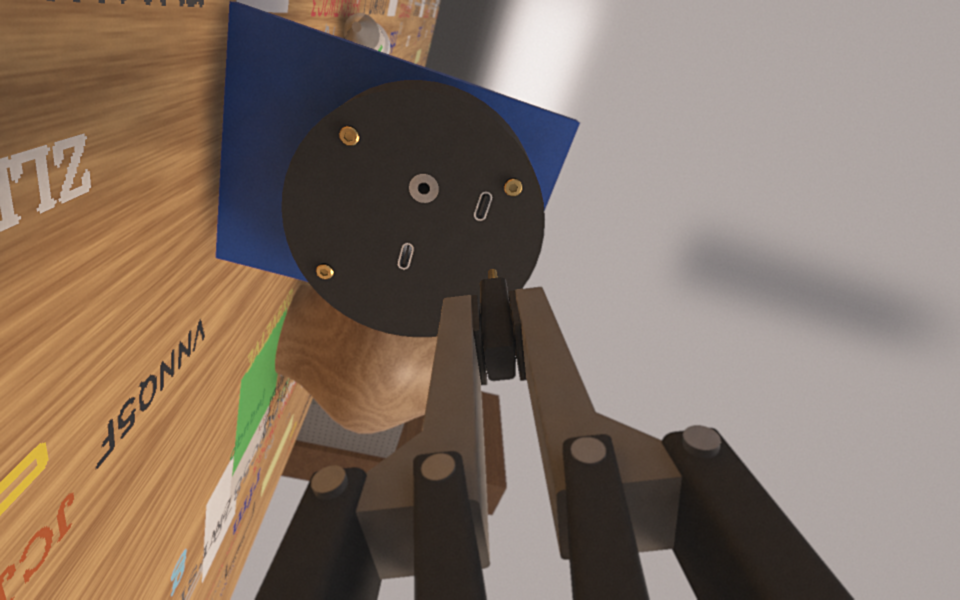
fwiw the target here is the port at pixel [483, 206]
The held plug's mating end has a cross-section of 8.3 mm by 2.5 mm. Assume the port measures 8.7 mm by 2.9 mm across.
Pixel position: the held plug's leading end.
[493, 281]
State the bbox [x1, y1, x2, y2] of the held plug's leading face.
[487, 268, 498, 294]
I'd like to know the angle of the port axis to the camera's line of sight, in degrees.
19
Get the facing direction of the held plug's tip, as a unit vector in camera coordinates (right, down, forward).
[-0.02, -0.52, 0.85]
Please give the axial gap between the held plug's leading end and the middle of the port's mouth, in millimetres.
25.8
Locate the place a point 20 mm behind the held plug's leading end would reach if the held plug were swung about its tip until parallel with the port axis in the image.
[497, 320]
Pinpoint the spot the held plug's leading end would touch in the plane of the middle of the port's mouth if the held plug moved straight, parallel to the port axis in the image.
[489, 244]
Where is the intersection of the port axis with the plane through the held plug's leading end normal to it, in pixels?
[485, 238]
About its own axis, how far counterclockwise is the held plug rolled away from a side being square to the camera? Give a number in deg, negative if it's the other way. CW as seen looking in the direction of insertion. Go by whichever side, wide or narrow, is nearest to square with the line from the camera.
2
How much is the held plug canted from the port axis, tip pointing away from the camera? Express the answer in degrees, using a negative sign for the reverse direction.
-1
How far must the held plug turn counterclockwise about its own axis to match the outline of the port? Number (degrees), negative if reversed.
-25
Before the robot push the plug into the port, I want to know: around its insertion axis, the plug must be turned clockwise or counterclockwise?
Clockwise
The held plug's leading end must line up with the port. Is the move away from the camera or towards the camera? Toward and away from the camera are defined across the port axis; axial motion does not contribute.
towards
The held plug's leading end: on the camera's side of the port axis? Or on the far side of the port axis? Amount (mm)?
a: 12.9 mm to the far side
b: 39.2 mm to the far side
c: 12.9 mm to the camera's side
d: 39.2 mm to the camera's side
a
